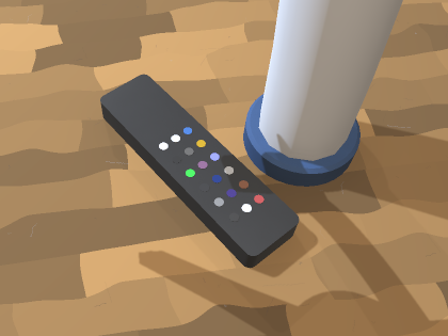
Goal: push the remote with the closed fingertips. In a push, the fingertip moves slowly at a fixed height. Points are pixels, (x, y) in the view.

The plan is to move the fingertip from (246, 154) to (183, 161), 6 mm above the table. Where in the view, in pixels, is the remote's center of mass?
(191, 162)

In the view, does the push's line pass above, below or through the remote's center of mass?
Through it

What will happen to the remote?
It slides along with almost no turn.
